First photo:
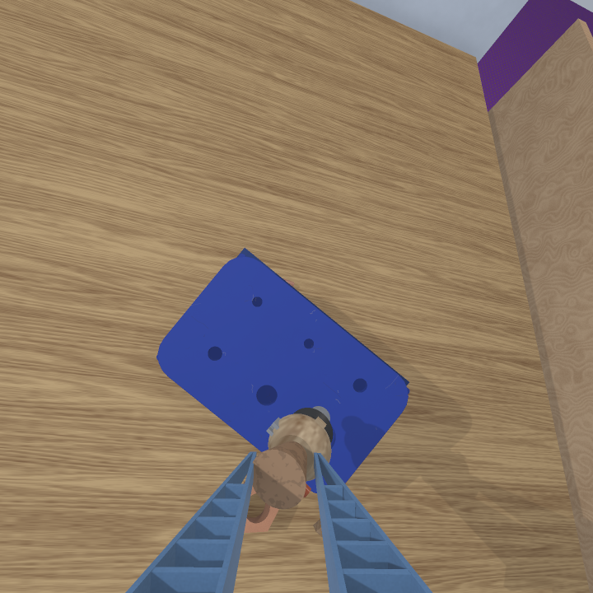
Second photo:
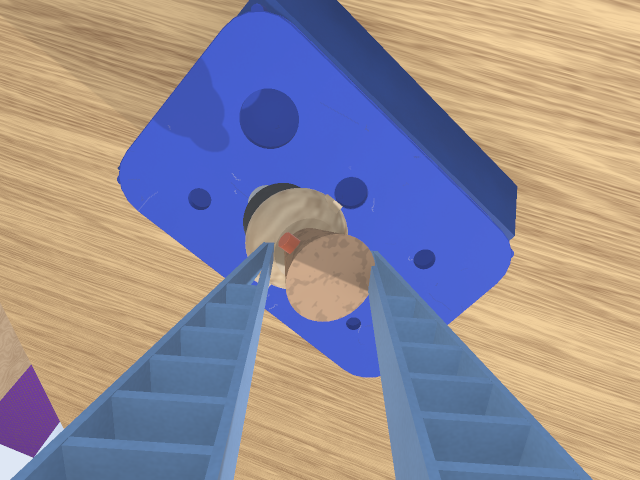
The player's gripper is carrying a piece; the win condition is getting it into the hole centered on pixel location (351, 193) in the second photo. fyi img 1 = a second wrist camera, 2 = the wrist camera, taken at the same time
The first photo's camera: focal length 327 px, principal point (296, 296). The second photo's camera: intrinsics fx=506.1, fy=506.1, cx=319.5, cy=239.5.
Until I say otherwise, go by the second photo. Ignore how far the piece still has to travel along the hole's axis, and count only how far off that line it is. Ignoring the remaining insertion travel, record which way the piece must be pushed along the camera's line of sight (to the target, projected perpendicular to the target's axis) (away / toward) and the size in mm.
Away, 4.2 mm
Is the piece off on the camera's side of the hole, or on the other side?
the camera's side
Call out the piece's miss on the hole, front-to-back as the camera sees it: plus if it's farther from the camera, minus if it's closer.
-4.2 mm
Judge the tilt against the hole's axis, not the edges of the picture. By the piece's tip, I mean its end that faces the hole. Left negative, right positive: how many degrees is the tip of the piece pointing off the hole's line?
-20°
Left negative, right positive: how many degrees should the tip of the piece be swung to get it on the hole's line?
20°
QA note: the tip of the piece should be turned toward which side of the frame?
Right
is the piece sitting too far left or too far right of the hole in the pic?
too far left
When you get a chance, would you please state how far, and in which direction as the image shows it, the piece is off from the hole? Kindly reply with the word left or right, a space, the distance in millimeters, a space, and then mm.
left 34.2 mm
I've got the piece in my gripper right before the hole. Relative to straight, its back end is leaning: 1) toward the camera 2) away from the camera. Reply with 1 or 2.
1
